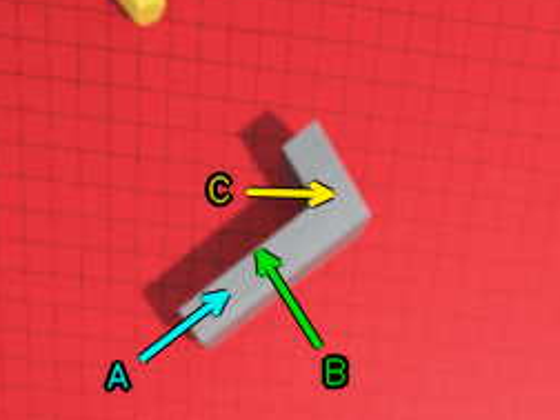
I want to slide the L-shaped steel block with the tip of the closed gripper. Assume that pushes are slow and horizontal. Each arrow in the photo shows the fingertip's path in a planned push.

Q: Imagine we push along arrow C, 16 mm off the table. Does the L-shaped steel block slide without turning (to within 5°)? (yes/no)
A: no
